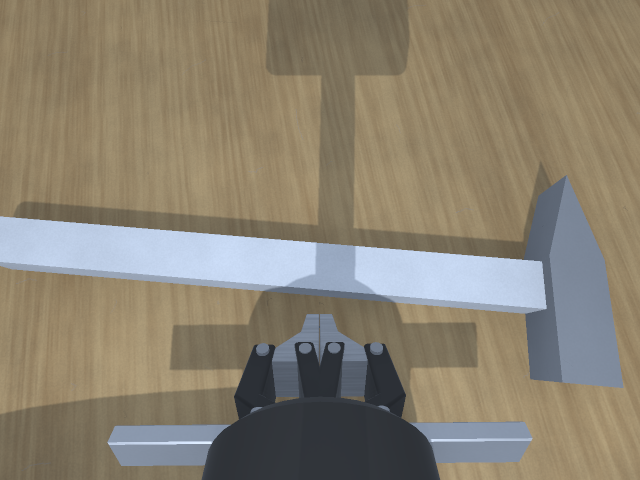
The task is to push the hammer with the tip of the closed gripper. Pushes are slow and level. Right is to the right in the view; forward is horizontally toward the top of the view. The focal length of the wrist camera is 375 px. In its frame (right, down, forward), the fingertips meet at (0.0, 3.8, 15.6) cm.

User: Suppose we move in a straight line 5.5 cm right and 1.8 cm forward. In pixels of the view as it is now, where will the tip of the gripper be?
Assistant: (445, 288)

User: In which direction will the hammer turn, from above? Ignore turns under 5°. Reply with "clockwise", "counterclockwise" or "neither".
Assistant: clockwise

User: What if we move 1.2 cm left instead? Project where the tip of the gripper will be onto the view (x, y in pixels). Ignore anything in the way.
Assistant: (290, 331)
